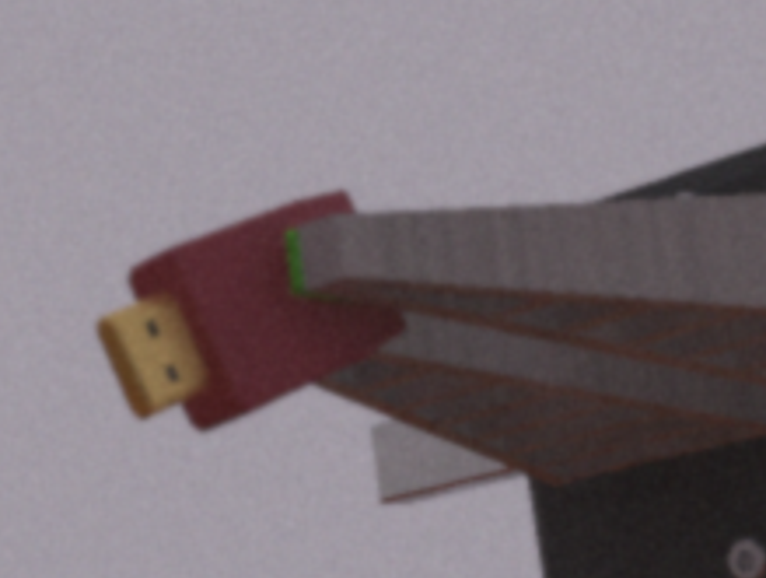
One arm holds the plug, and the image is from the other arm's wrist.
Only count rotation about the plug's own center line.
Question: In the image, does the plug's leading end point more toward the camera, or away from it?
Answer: Toward
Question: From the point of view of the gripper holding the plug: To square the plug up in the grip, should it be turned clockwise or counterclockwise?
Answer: Counterclockwise
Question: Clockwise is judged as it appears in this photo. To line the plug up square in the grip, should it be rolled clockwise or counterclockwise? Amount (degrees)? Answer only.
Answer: Clockwise, 4 degrees
